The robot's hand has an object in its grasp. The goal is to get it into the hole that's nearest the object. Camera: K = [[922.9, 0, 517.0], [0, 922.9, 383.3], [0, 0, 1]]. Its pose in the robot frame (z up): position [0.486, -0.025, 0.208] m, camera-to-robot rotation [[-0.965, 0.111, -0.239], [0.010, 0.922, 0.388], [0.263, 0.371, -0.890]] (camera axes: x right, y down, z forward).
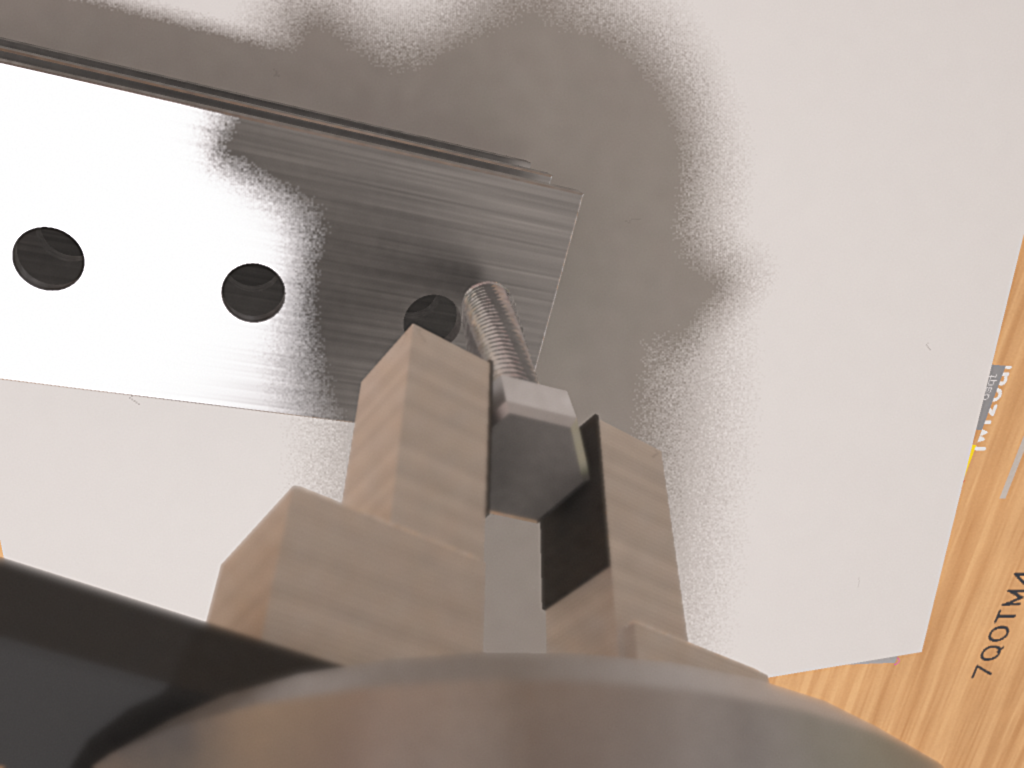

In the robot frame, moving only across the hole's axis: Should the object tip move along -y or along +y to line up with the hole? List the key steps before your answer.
Move right ≈ -8.8 mm, along [-1.00, 0.01, 0.00]
Move toward the bottom of the picture ≈ 5.5 mm, along [0.01, 1.00, 0.00]
y: -8.8 × 0.01 + 5.5 × 1.0 = 5.4 mm
Answer: +y
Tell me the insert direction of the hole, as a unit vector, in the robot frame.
[0.00, 0.00, -1.00]
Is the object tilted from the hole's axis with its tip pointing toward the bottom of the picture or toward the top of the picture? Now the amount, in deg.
Up, 1 deg
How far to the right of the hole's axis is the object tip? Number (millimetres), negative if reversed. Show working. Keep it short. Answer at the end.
Tip at [487, 305], hole at [432, 322]
Gap along the axis ≈ 9.1 mm
Pushed straight in, it lands at [476, 291]
Its miss has a component of 45.1 px right
Scale that way ≈ 5.11 px/mm
Offset = 45.1 / 5.11 = 8.8 mm
Answer: 8.8
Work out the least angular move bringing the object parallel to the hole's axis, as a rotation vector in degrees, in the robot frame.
[1, -9, 0]
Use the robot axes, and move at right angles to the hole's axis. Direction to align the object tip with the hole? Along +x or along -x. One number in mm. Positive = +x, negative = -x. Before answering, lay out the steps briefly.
Move right ≈ -8.8 mm, along [-1.00, 0.01, 0.00]
Move toward the bottom of the picture ≈ 5.5 mm, along [0.01, 1.00, 0.00]
x: -8.8 × -1.0 + 5.5 × 0.01 = 8.9 mm
Answer: 8.9
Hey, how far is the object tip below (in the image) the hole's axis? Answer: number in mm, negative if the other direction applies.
-5.5
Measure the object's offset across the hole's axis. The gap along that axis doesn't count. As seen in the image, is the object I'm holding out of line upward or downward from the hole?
upward
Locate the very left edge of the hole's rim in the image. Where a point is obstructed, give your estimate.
[403, 325]
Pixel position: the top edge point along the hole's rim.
[431, 294]
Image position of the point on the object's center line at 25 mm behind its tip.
[498, 356]
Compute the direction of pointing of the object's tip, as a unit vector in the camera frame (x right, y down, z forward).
[-0.10, -0.40, 0.91]
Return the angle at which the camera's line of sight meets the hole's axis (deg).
21 deg
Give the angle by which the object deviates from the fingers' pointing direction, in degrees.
23 deg
